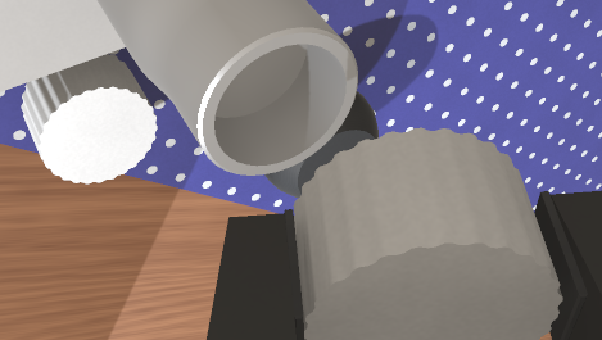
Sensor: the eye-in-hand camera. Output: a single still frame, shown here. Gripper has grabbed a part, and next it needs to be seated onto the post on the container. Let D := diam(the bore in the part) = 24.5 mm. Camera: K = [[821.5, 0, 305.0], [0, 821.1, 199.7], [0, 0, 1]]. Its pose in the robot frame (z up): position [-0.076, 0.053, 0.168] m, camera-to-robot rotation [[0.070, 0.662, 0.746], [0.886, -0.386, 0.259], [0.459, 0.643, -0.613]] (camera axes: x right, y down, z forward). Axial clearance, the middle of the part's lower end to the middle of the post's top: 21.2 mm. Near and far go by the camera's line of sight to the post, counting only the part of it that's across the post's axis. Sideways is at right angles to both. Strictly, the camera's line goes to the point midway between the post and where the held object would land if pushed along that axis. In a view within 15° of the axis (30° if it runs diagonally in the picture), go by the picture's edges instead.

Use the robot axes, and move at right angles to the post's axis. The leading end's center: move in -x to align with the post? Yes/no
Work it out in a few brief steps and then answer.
Move right ≈ -4.1 mm, along [-0.41, 0.91, 0.00]
Move away from the camera ≈ -6.3 mm, along [0.91, 0.41, 0.00]
x: -4.1 × -0.41 + -6.3 × 0.91 = -4.1 mm
Final answer: Yes
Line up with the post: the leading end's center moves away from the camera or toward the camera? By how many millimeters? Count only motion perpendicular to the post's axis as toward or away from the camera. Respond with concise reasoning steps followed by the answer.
Leading end at (407, 212), post at (282, 108)
Gap along the axis ≈ 21.2 mm
Pushed straight on, it lands at (325, 113)
Its miss has a component of 31.5 px away from the camera
Scale that way ≈ 5.01 px/mm
Offset = 31.5 / 5.01 = 6.3 mm
Final answer: Toward, 6.3 mm
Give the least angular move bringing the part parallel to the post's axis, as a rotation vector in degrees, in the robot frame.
[-22, 0, 0]
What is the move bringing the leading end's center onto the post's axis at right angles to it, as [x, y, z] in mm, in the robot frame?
[-4.1, -6.3, 0.0]
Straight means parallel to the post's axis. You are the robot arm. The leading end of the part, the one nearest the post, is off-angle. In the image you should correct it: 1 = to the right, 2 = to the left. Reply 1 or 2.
2
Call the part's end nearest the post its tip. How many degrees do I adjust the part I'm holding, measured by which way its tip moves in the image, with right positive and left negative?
-20°
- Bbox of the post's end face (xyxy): [202, 32, 356, 174]
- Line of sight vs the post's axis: 46°
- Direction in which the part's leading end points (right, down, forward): [-0.09, -0.74, 0.67]
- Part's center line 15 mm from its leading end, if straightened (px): (478, 300)
